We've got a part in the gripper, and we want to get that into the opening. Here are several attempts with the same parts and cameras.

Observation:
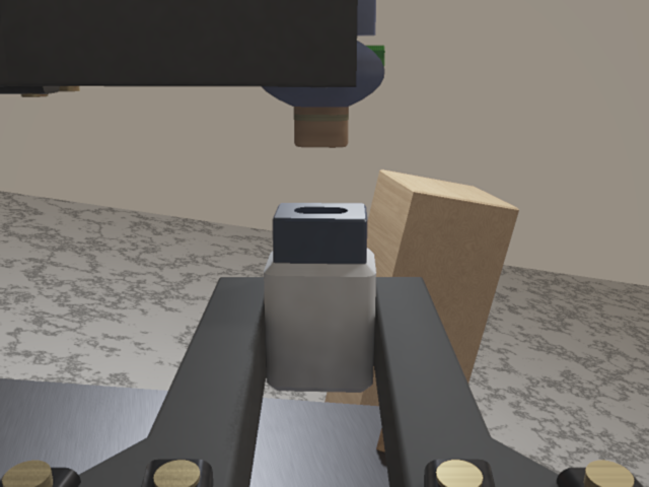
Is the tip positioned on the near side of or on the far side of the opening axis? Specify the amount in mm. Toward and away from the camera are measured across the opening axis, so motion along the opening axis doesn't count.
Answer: 0.0 mm
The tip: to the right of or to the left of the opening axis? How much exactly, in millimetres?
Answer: 0.0 mm
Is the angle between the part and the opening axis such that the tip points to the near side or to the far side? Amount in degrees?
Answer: 0.0°
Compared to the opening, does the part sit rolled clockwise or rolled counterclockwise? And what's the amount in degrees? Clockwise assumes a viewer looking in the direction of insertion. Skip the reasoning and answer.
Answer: 0.0°
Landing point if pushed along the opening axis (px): x=321, y=210
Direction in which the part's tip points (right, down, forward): [0.00, 0.96, 0.28]

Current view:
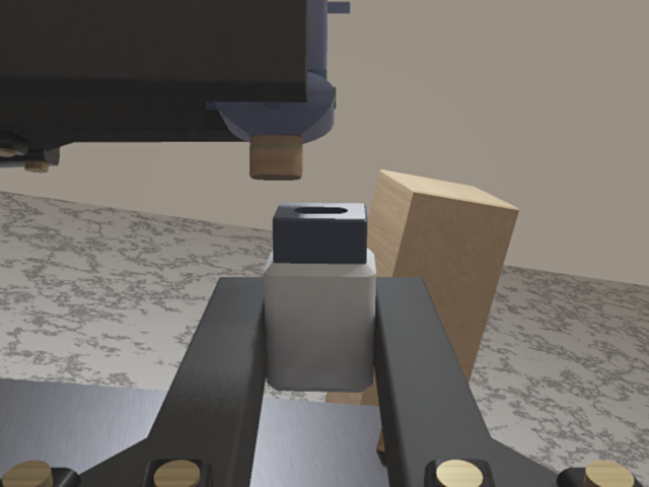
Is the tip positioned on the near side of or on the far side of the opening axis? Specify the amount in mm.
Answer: 0.9 mm to the far side
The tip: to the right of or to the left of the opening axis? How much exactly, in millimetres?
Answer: 7.3 mm left
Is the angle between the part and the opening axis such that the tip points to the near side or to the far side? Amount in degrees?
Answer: 21.6° to the near side
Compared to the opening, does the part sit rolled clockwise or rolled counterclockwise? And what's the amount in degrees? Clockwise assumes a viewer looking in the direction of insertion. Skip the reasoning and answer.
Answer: 1.3° counterclockwise
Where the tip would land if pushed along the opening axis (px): x=276, y=209
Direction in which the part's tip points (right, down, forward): [-0.01, 1.00, -0.10]
